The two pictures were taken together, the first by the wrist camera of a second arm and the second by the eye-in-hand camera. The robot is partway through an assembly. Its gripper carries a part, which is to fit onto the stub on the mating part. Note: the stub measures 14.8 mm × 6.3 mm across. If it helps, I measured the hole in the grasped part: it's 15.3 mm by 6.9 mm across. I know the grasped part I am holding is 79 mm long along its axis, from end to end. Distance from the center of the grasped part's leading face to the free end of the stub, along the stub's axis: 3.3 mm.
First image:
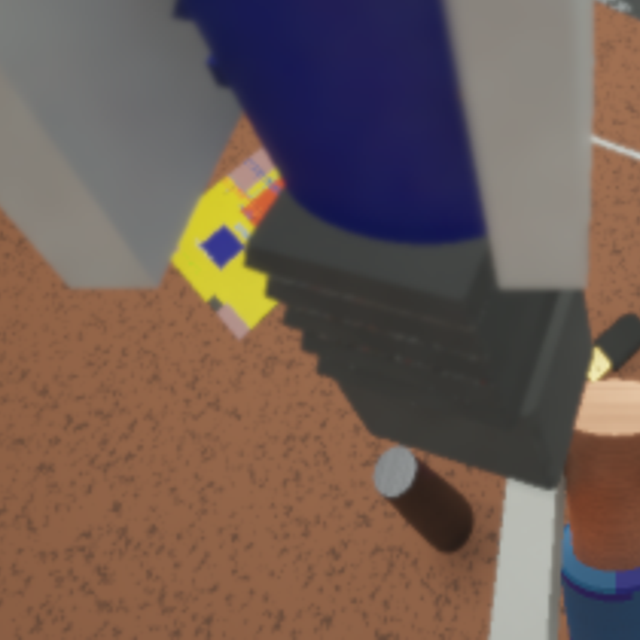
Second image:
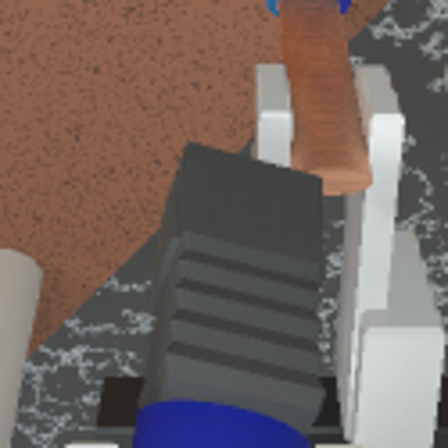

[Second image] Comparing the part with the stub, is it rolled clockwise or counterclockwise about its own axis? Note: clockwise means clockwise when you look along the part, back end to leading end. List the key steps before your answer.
Across its leading end, its midline runs from (175,173) to (309,208)
Matched to the stub, that would run from (172,187) to (313,194)
So it's rolled about 15° clockwise
=> clockwise

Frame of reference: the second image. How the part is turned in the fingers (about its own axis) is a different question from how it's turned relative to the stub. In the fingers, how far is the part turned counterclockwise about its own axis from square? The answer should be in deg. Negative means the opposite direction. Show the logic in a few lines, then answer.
Across its leading end, its midline runs from (175,173) to (309,208)
Square in the fingers, that would run from (172,187) to (313,194)
So it's rolled about 15° clockwise
=> -15

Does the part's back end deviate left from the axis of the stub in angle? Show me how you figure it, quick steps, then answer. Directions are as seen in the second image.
Leading end at (242,191)
30 mm back along its center line: (232,336)
If it were straight, that would be at (244,337)
The difference has a component of 12.2 px left
At about 6.8 px/mm, that's 12.2 / 6.8 = 1.8 mm
Its back end leans asin(1.8 / 30) = 3° that way, so its leading end points right
=> yes

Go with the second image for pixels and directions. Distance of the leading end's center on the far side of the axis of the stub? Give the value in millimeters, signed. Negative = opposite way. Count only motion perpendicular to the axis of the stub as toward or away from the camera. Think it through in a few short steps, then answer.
The second image: leading end at (242,191), stub at (332,182)
The first image: leading end at (484,389), stub at (614,406)
Let g be the gap along the axis, d the offset away from the second image's camera, and s the offset to the right in the second image
s ≈ -16.1 mm
In the second image it looks -0.3 mm out along the axis: 0.69 g + 0.72 d + 0.05 s = -0.3
In the first image it looks 1.8 mm out along the axis: 0.35 g - 0.93 d + 0.1 s = 1.8
Solving: g = 3.3 mm, d = -2.4 mm
=> -2.4

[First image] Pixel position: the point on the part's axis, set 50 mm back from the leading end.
(388,141)

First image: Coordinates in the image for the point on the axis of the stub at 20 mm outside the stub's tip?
(614,332)

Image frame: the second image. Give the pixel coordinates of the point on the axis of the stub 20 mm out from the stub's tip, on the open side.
(344,269)

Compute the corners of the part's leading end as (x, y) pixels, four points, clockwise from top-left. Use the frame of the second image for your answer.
(187,139), (324,175), (294,239), (163,205)

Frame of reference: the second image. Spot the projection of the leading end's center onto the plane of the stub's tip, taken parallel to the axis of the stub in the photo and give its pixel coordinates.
(242,177)

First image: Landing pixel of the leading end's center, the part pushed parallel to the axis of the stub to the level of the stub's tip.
(487,400)
